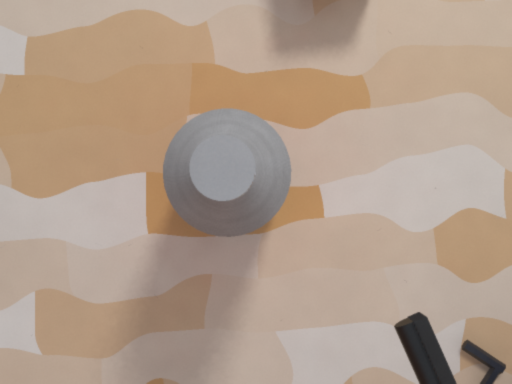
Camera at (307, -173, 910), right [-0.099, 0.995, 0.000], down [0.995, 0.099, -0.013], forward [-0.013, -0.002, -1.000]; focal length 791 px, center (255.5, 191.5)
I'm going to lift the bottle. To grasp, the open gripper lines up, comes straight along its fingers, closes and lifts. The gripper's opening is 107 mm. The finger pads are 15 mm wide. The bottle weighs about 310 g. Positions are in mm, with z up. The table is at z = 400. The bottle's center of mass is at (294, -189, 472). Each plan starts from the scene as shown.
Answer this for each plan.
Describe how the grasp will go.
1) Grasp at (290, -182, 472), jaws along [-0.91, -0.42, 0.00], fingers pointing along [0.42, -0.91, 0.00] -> It's held firmly, and lifts cleanly.
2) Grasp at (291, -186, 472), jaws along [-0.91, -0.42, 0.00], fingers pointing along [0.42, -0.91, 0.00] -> It's held firmly, and lifts cleanly.
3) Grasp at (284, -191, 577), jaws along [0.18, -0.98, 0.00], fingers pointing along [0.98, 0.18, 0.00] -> It slips out as the fingers close.
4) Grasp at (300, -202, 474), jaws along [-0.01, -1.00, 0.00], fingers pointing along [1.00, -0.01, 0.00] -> It's held firmly, and lifts cleanly.
